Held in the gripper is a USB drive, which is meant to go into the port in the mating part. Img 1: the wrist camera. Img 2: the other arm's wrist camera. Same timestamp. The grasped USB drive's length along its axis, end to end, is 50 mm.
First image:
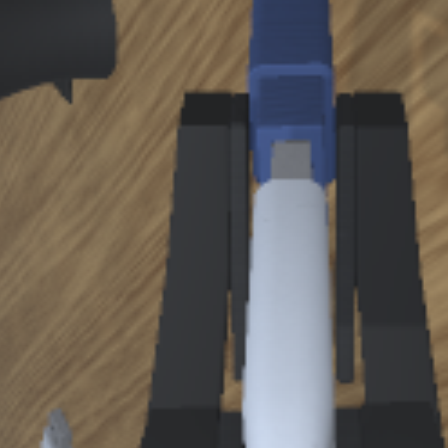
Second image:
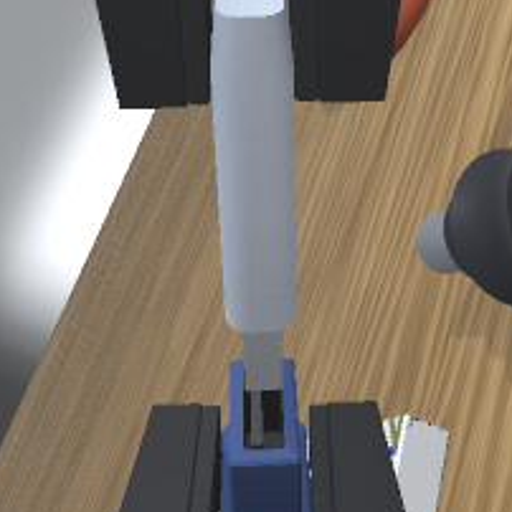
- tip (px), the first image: [293, 183]
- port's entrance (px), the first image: [293, 183]
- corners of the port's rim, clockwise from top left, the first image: [271, 141], [310, 139], [314, 223], [276, 225]
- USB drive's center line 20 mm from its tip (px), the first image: [292, 291]
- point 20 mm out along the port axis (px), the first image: [293, 285]
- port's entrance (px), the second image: [263, 406]
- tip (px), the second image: [263, 352]
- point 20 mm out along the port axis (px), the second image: [259, 281]
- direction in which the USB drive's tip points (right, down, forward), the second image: [0.01, 0.88, 0.47]
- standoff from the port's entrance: 5 mm
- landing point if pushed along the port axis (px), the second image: [264, 384]
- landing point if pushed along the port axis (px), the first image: [293, 159]
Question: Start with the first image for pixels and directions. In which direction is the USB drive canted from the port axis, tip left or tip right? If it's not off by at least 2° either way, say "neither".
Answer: neither
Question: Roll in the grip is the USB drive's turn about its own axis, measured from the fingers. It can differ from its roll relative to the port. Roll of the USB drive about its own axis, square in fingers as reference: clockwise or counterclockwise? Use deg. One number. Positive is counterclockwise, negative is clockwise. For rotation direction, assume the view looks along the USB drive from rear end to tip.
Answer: 0
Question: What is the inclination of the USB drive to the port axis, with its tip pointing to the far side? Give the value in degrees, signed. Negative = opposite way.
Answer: 0
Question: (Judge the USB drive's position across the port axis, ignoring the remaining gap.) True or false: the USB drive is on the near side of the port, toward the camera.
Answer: True
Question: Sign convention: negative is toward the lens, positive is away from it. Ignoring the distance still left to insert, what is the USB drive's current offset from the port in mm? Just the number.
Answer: -3
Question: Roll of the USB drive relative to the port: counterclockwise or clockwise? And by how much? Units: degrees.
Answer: 0°
